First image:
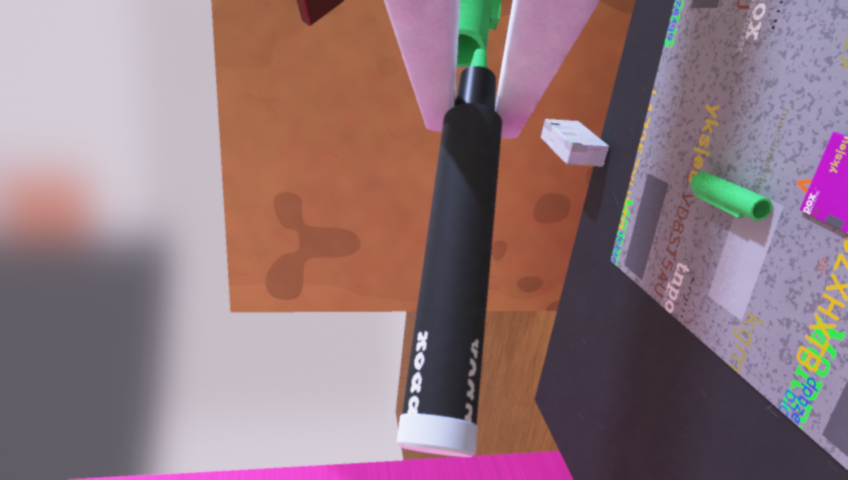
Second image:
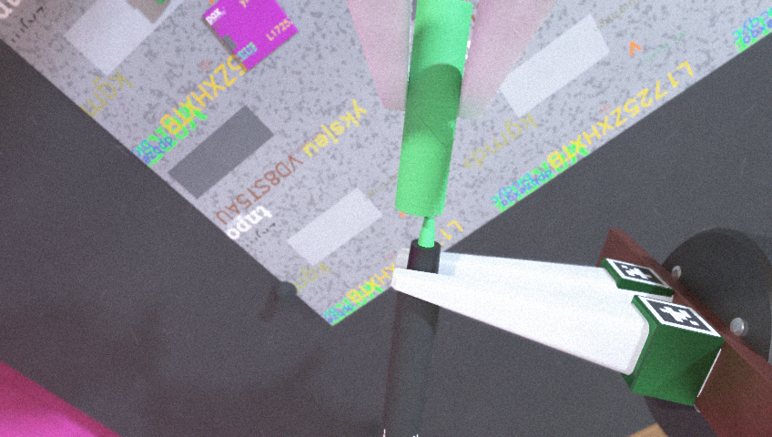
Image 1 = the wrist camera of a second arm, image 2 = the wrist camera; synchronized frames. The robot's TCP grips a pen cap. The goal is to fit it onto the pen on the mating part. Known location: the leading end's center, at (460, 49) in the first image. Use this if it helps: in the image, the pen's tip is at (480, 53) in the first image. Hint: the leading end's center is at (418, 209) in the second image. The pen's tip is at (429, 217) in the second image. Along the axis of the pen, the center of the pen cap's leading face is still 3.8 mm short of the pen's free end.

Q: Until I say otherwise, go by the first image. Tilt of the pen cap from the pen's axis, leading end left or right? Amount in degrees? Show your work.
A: Leading end at (460, 49)
10 mm back along its center line: (464, 21)
If it were straight, that would be at (464, 21)
The difference has a component of 0.1 px right
At about 3.76 px/mm, that's 0.1 / 3.76 = 0.0 mm
Its rear end leans asin(0.0 / 10) = 0° that way
Answer: 0°
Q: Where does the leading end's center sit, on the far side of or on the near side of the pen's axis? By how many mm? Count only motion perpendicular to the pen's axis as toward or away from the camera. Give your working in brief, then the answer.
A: The first image: leading end at (460, 49), pen at (480, 53)
The second image: leading end at (418, 209), pen at (429, 217)
Let g be the gap along the axis, d the offset away from the first image's camera, and s the offset to the right in the first image
s ≈ -5.2 mm
In the first image it looks 0.5 mm out along the axis: 0.72 g - 0.69 d - 0.02 s = 0.5
In the second image it looks -3.2 mm across the axis (right is positive): -1.0 d - 0.05 s = -3.2
Solving: g = 3.9 mm, d = 3.5 mm
Answer: far side, 3.5 mm
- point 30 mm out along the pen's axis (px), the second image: (443, 113)
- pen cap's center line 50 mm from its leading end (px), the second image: (443, 17)
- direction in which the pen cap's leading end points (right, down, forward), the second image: [-0.10, 0.95, 0.31]
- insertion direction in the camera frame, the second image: [-0.10, 0.95, 0.31]
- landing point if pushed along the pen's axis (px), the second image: (417, 222)
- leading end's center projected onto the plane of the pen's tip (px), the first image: (458, 60)
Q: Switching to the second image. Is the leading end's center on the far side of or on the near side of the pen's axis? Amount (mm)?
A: near side, 5.4 mm
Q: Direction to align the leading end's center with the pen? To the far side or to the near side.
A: far side
